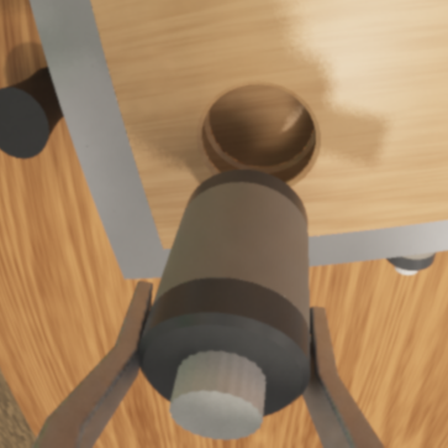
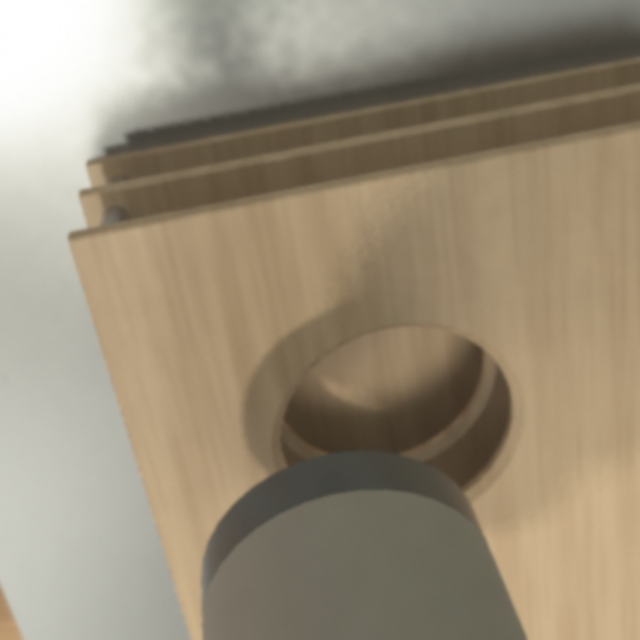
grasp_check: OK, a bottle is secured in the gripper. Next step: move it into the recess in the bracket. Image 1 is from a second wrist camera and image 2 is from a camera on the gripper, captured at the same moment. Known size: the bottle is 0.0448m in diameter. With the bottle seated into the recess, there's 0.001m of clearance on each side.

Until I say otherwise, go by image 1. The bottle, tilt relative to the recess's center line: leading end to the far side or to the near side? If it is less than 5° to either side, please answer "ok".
ok
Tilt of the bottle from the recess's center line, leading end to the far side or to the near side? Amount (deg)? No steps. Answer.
0°
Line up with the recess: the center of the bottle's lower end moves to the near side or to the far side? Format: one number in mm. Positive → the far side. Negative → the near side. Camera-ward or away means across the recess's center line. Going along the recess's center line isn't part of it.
-17
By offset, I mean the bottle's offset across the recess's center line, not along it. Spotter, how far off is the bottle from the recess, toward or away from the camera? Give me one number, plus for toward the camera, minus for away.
-17 mm
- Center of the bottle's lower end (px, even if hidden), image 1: (246, 220)
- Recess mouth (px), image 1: (258, 140)
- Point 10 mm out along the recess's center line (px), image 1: (256, 152)
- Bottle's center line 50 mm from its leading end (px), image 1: (230, 320)
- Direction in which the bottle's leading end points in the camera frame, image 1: [0.08, -0.47, 0.88]
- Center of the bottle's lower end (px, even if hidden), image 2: (341, 555)
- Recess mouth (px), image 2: (400, 433)
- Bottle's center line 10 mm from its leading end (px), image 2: (352, 604)
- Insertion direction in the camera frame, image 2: [-0.17, -0.42, 0.89]
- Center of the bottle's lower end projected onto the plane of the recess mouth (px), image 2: (315, 431)
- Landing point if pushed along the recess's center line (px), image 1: (253, 176)
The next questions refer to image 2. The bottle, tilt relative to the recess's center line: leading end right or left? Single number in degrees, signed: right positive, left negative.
0
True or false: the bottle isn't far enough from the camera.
True
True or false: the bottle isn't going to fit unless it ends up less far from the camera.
False
